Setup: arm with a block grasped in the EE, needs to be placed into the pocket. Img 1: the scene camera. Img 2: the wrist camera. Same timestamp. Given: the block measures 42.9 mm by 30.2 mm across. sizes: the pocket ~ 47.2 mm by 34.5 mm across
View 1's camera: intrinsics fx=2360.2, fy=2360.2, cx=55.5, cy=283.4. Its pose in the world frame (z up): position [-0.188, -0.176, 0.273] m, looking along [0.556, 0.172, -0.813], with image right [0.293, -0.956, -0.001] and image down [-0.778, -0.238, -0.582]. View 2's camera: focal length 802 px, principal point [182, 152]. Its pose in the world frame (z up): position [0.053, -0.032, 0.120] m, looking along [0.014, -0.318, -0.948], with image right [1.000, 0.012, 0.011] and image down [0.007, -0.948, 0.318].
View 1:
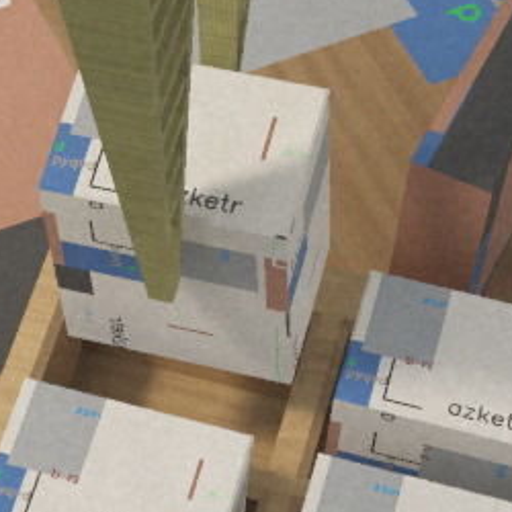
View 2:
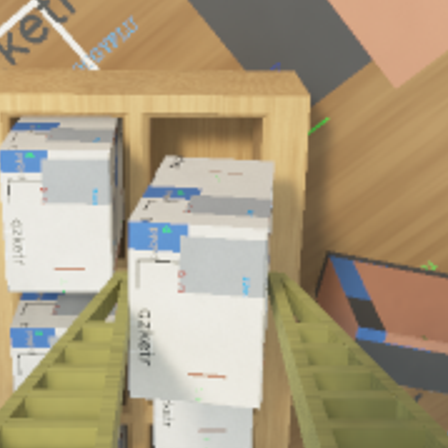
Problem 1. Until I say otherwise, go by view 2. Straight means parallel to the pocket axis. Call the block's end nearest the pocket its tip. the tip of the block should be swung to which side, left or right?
left
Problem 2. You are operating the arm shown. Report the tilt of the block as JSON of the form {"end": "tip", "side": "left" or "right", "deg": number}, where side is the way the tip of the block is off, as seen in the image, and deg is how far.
{"end": "tip", "side": "right", "deg": 8}
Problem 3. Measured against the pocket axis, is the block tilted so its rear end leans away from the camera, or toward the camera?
toward
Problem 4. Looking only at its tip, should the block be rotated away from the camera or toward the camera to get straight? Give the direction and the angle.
Toward the camera, 5°
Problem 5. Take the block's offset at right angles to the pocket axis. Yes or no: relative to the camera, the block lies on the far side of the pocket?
Yes
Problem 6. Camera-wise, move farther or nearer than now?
Nearer
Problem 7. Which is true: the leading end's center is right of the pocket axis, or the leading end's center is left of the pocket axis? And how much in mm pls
2.6 mm right
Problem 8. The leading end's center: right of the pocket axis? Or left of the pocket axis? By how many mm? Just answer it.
2.6 mm right
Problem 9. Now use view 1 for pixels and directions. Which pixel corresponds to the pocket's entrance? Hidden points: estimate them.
[173, 359]
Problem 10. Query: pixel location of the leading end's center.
[199, 291]
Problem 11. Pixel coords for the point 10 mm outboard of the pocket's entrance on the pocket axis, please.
[175, 330]
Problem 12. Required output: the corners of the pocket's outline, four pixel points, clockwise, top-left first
[82, 262], [311, 319], [269, 462], [31, 400]
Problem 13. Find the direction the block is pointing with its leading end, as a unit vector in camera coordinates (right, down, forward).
[0.10, 0.48, 0.87]
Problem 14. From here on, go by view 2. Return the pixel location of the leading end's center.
[217, 230]
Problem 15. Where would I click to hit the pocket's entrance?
[204, 193]
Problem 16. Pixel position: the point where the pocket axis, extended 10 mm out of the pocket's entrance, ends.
[206, 205]
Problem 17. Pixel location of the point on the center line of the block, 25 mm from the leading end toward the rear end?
[209, 264]
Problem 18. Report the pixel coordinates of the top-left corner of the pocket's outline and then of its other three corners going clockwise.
[148, 119], [264, 120], [257, 263], [148, 262]
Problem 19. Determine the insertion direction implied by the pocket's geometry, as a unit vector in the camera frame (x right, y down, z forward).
[-0.01, -0.32, 0.95]
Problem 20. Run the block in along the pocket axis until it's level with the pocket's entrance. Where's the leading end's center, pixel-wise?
[214, 204]
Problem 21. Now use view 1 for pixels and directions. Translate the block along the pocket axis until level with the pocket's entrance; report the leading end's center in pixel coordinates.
[194, 351]
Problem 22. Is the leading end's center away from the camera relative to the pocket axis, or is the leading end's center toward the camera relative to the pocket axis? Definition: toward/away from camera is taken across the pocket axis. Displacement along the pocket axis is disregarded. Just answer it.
away
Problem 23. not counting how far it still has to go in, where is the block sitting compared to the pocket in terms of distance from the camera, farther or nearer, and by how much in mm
farther, 2.3 mm
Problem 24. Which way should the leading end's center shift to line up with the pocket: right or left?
left
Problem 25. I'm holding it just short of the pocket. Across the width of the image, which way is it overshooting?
To the right.
